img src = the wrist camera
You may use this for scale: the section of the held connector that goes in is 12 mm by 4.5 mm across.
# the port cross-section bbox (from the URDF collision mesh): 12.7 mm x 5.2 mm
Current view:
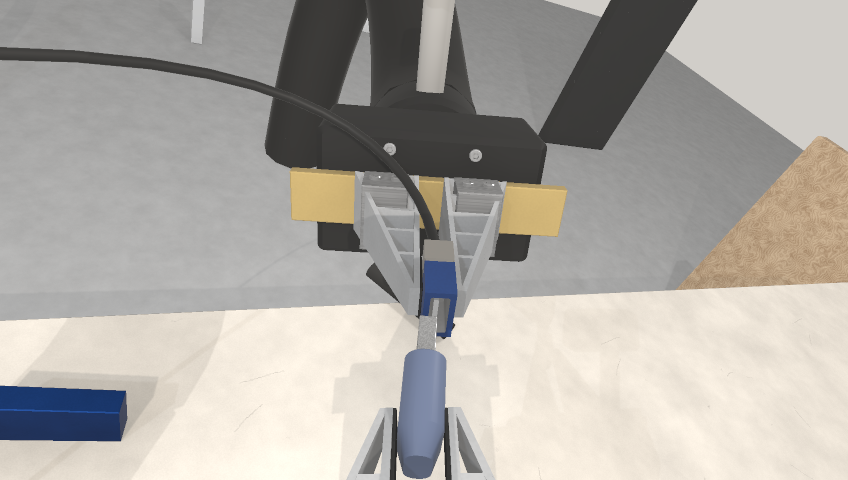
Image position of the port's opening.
(438, 315)
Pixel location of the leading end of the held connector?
(426, 329)
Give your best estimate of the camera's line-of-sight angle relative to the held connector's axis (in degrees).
53
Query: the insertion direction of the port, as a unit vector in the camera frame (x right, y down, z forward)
[-0.01, -0.60, 0.80]
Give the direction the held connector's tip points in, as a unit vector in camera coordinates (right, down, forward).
[0.05, -0.68, 0.73]
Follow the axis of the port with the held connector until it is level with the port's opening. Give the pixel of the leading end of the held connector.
(426, 322)
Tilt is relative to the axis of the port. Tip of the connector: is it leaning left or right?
Right.
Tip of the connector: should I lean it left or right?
Left.
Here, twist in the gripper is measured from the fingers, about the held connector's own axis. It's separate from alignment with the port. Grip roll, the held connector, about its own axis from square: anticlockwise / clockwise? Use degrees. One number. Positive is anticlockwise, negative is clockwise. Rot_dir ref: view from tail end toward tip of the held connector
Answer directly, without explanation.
-4
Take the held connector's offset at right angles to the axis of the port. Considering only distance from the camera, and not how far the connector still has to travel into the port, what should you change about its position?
Move it closer to the camera
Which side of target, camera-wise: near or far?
Far.
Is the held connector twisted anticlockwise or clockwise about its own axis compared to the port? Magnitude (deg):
1 deg anticlockwise
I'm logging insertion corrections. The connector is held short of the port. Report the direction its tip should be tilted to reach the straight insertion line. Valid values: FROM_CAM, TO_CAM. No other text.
FROM_CAM
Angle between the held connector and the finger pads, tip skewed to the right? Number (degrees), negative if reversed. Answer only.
4
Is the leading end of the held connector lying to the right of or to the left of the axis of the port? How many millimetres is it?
3.1 mm left
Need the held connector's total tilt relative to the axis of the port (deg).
7
